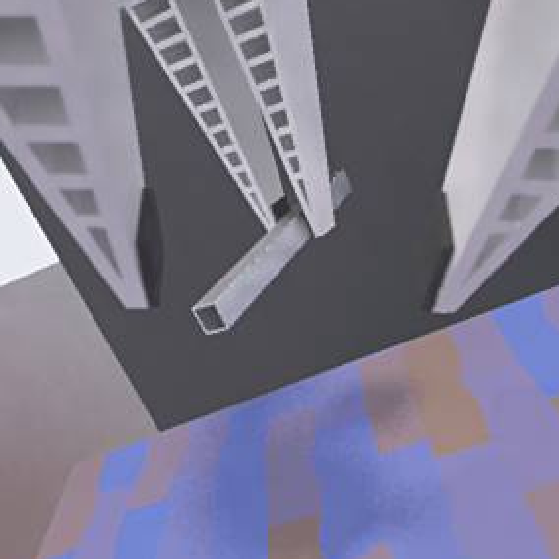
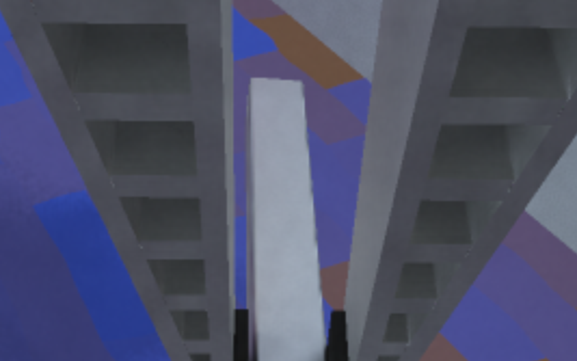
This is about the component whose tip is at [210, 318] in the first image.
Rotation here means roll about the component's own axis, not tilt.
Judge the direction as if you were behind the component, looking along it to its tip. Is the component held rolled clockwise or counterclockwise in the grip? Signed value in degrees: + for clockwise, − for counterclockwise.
+5
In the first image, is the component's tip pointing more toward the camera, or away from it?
toward
